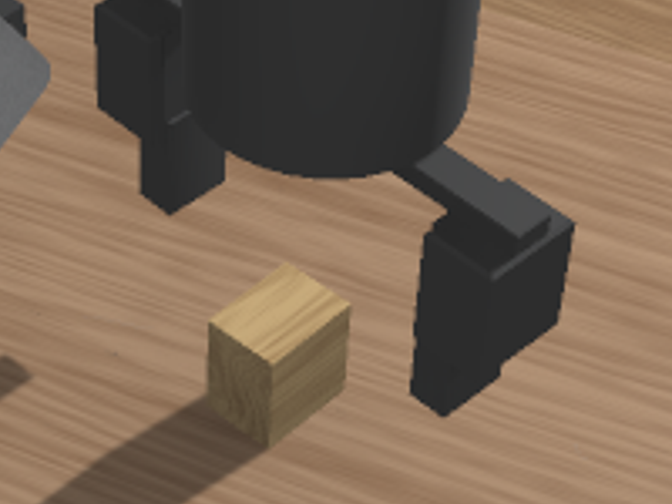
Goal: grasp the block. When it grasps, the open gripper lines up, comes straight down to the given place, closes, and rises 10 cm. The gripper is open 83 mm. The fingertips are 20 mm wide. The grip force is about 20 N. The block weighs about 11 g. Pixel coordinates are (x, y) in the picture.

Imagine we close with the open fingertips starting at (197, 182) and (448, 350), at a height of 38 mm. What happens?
The fingers miss it, and close on air.
